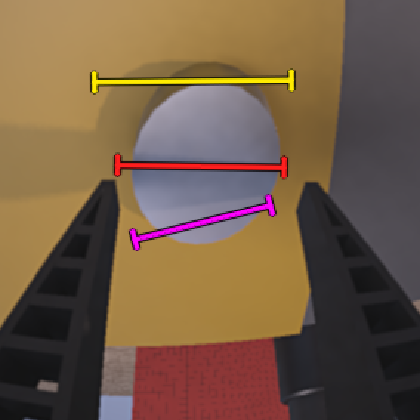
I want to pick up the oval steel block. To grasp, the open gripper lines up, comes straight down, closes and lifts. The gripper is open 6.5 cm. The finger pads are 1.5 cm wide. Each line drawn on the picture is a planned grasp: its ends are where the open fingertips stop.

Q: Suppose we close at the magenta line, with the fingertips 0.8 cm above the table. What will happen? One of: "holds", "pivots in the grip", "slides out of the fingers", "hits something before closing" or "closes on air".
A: slides out of the fingers
